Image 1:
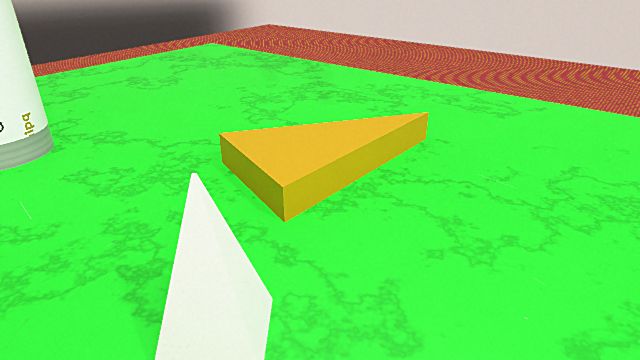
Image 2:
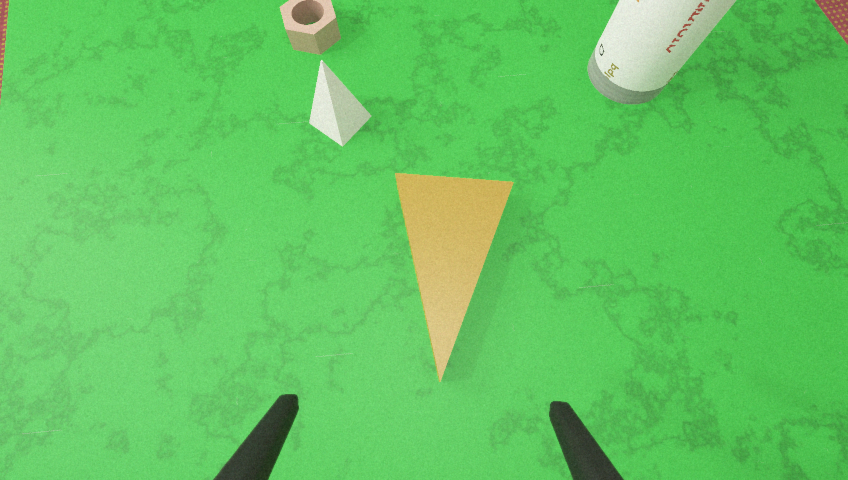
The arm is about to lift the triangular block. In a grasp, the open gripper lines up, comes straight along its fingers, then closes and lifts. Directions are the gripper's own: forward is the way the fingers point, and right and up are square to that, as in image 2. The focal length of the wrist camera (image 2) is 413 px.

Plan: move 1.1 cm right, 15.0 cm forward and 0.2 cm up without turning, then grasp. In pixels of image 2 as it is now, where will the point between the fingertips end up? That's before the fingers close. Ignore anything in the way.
(444, 246)

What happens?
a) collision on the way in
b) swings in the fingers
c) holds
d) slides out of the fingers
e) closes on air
c

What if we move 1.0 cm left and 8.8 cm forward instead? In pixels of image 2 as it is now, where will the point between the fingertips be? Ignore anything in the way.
(405, 286)
